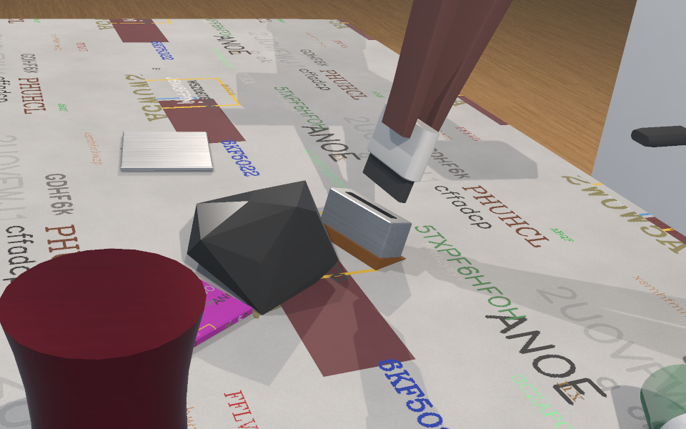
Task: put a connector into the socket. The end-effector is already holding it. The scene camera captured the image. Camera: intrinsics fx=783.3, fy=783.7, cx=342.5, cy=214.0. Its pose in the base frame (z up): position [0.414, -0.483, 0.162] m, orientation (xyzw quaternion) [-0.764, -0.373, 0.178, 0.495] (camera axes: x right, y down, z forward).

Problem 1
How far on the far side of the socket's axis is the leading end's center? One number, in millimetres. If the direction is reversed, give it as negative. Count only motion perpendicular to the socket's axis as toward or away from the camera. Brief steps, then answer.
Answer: Leading end at (383, 187), socket at (370, 204)
Gap along the axis ≈ 9.9 mm
Pushed straight in, it lands at (376, 209)
Its miss has a component of 2.4 px towards the camera
Scale that way ≈ 0.57 px/mm
Offset = 2.4 / 0.57 = 4.2 mm
Final answer: -4.2
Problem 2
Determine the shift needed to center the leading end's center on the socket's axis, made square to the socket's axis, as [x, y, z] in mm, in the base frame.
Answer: [-4.9, 1.3, -0.4]
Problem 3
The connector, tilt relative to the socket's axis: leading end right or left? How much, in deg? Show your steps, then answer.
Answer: Leading end at (383, 187)
20 mm back along its center line: (401, 143)
If it were straight, that would be at (398, 142)
The difference has a component of 3.0 px right
At about 2.44 px/mm, that's 3.0 / 2.44 = 1.2 mm
Its back end leans asin(1.2 / 20) = 3° that way, so its leading end points left
Final answer: left, 3°
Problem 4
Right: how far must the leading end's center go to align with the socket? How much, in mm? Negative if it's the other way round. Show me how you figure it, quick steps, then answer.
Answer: Leading end at (383, 187), socket at (370, 204)
Gap along the axis ≈ 9.9 mm
Pushed straight in, it lands at (376, 209)
Its miss has a component of 6.8 px right
Scale that way ≈ 2.36 px/mm
Offset = 6.8 / 2.36 = 2.9 mm
Final answer: -2.9
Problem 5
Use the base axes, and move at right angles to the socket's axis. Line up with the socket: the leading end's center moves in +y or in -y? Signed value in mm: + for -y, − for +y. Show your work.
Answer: Move right ≈ -2.9 mm, along [0.77, 0.61, -0.17]
Move away from the camera ≈ 4.2 mm, along [-0.64, 0.74, -0.21]
y: -2.9 × 0.61 + 4.2 × 0.74 = 1.3 mm
Final answer: -1.3
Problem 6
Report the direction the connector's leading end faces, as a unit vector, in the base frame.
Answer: [-0.09, -0.26, -0.96]
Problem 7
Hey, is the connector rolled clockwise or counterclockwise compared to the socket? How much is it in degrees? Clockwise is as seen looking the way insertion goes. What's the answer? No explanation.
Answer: clockwise, 10°
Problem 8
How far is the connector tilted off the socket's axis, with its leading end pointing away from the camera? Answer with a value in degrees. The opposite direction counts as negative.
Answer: 4
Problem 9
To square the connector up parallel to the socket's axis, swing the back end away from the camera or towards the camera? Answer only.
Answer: away
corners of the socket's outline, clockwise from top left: (343, 191), (351, 192), (398, 218), (391, 218)
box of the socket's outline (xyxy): [343, 191, 398, 218]
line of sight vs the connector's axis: 74°
